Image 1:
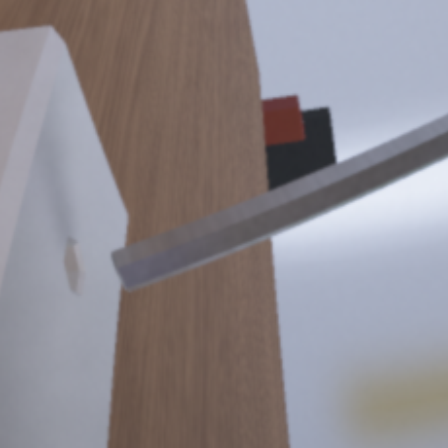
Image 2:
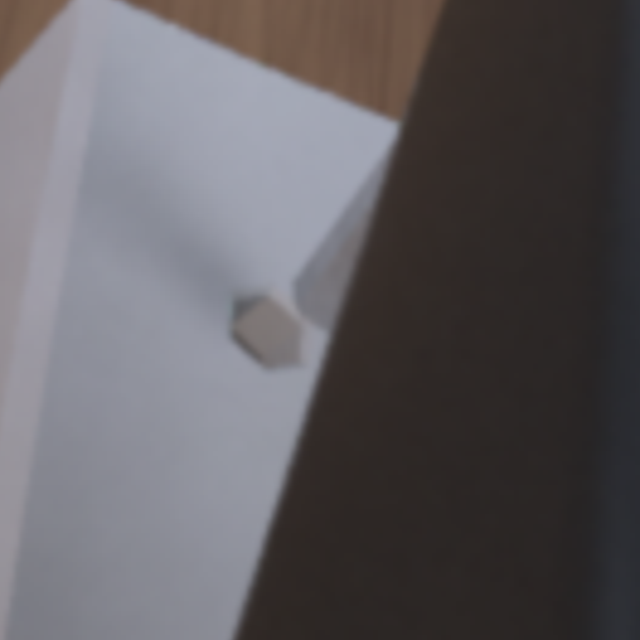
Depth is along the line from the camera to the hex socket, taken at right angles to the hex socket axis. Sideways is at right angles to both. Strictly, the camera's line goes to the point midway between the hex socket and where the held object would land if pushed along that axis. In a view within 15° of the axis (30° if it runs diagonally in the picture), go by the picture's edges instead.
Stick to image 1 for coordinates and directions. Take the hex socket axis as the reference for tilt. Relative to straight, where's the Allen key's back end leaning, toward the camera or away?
It's leaning away from the camera.

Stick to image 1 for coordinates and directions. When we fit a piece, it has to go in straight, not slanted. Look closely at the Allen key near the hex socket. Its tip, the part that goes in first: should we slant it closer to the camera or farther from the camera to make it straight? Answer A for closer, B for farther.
B

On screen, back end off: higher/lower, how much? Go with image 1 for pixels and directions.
Higher, 15.4°

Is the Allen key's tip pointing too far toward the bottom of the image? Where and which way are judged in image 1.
Yes

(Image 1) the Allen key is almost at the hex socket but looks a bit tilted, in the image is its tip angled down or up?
its tip is angled down.

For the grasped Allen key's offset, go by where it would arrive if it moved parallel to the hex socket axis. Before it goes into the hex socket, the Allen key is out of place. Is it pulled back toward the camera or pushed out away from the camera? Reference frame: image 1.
Pushed out

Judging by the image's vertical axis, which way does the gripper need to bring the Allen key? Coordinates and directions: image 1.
Up
